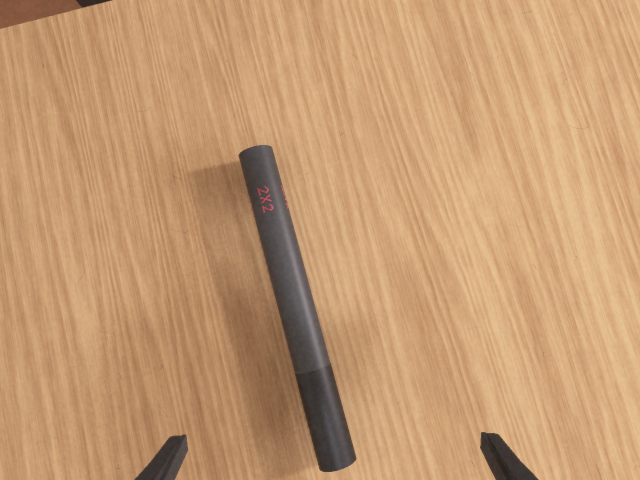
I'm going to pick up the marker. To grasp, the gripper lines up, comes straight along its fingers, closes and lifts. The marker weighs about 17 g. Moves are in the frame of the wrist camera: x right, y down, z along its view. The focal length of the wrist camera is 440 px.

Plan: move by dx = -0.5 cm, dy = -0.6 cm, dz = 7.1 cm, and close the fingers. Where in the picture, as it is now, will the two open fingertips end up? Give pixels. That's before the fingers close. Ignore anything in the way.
(228, 346) and (402, 344)

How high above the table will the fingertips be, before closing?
2.2 cm

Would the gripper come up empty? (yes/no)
yes

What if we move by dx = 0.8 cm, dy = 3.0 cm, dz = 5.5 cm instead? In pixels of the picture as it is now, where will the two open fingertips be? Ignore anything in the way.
(254, 456) and (447, 455)

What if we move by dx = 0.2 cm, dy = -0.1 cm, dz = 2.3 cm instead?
(218, 401) and (458, 398)

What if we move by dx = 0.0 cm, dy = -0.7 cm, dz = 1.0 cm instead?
(198, 400) and (466, 397)

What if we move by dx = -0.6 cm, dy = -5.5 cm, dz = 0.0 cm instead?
(164, 214) and (456, 209)

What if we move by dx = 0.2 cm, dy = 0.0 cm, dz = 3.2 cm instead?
(224, 395) and (449, 393)
